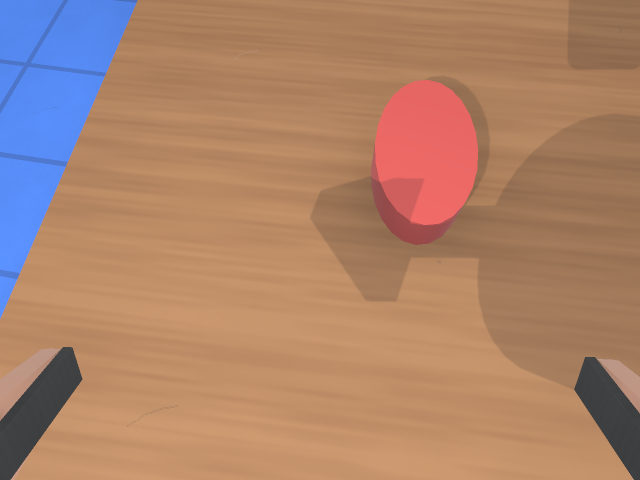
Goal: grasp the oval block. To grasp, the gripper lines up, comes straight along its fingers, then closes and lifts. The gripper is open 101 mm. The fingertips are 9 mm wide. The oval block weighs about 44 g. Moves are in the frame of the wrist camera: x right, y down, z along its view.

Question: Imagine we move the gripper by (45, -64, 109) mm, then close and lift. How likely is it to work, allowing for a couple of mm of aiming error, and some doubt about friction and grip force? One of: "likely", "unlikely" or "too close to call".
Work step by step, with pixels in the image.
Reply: Open fingertips: (309, 154) and (534, 156)
Their height above the table: 7 mm
Way in: clear.
The fingers overlap it by 24 mm from their tips.
Width at the pads: 42 mm
Once gripped, the pads press on it head-on.
Weight: about 44 g
Center of mass: (421, 159)
The pads can hold that.
Answer: likely

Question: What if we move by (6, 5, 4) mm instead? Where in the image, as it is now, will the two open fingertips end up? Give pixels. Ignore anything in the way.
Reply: (117, 380) and (596, 390)

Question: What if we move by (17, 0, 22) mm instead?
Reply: (192, 338) and (594, 345)

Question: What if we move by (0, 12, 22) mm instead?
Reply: (127, 385) and (525, 393)

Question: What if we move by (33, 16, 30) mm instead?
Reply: (259, 388) and (635, 396)

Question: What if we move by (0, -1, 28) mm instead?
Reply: (137, 327) and (514, 334)

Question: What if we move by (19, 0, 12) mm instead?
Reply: (189, 348) and (632, 356)

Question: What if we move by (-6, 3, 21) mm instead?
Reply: (102, 349) and (504, 357)
